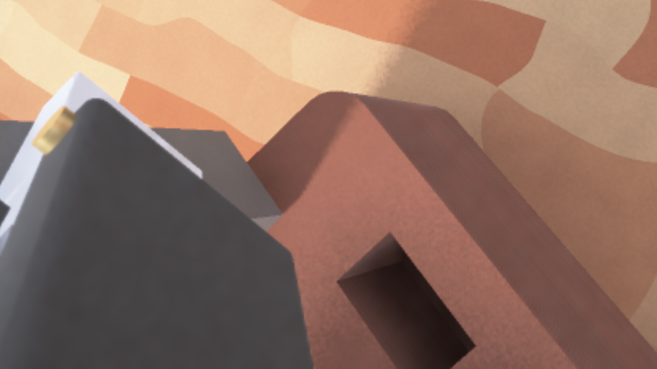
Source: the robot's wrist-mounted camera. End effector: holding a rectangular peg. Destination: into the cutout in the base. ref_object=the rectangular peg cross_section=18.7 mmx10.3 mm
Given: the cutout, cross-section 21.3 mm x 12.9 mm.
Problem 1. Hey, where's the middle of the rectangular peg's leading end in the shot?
[233, 190]
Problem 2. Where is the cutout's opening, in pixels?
[403, 312]
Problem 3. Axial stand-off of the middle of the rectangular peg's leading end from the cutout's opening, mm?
3 mm
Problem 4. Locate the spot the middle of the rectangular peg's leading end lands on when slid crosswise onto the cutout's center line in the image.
[397, 315]
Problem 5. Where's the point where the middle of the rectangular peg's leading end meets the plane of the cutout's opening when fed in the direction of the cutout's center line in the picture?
[241, 190]
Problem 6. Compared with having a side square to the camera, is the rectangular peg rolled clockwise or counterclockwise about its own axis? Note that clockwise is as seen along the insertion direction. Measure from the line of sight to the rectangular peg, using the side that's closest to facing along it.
Counterclockwise
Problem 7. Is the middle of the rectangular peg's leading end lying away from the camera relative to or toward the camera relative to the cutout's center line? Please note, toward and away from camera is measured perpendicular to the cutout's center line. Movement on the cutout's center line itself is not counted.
Away
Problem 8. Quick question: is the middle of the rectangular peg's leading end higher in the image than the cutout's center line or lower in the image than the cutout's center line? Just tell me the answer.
Higher
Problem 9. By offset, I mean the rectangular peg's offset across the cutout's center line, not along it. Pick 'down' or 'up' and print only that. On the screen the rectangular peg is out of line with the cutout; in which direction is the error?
up
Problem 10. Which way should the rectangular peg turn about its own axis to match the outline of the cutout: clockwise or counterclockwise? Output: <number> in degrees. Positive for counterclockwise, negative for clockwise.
0
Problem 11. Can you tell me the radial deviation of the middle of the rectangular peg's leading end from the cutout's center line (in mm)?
35 mm
